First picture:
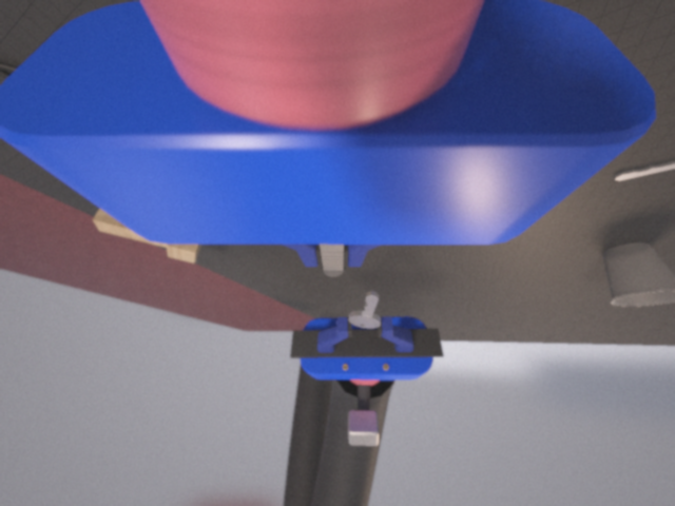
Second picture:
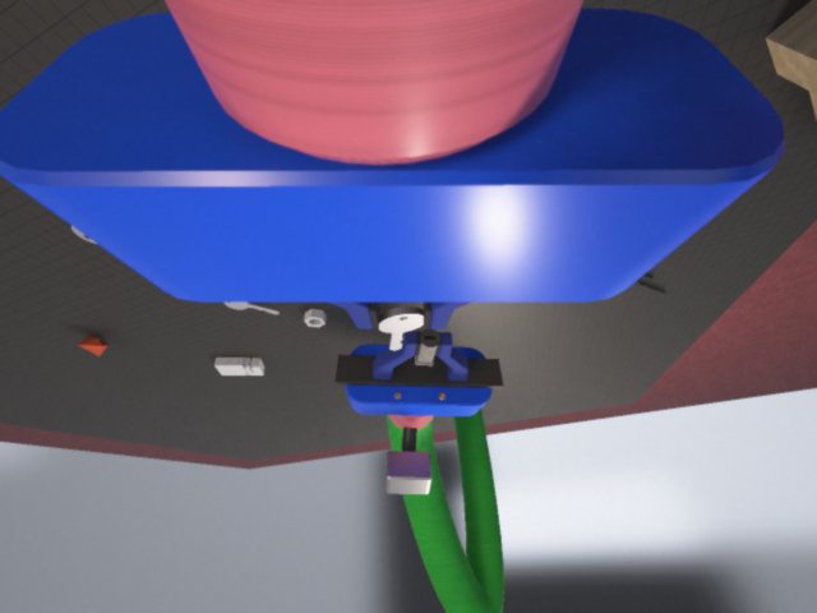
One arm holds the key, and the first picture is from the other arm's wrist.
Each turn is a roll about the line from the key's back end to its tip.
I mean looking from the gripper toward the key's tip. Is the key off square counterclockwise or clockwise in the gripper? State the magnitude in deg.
Counterclockwise, 9.7°

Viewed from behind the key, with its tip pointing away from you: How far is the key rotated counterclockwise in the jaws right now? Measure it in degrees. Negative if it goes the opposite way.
+9.7
